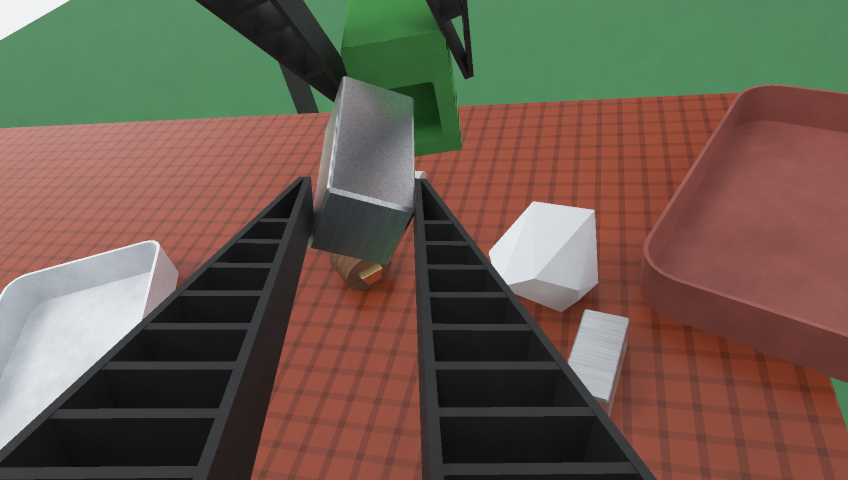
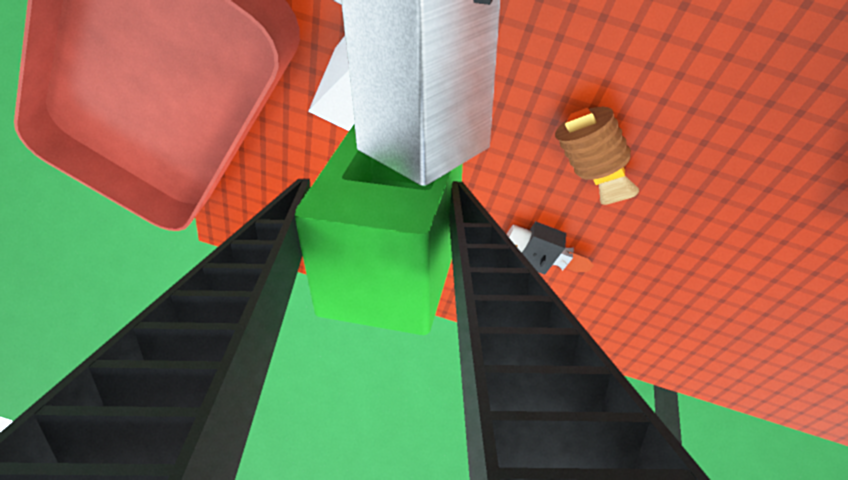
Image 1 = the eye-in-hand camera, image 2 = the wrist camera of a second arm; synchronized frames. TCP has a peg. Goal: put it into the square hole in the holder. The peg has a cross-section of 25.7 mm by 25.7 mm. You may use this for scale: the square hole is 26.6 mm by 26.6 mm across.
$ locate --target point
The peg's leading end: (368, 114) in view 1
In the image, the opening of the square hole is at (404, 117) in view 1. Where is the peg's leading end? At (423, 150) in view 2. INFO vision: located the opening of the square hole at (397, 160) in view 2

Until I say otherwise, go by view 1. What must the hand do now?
Twist the peg 31.3 degrees anticlockwise, as seen from its rear end. Move the peg 14 mm to the right and 8 mm away from the viewer. Then push it straight in.
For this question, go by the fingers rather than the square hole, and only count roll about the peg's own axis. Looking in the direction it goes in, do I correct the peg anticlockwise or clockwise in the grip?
anticlockwise
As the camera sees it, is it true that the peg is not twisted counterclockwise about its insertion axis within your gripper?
Yes
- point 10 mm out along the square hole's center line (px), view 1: (404, 132)
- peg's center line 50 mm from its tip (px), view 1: (361, 212)
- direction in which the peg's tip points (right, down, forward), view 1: [-0.03, -0.73, 0.68]
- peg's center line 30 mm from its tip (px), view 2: (421, 38)
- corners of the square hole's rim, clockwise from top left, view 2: (368, 133), (449, 142), (430, 191), (340, 179)
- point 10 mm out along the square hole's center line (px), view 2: (395, 130)
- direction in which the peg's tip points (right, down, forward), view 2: [0.01, 0.76, 0.65]
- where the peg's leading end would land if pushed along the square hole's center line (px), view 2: (424, 186)
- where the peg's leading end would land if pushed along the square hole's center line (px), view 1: (369, 96)
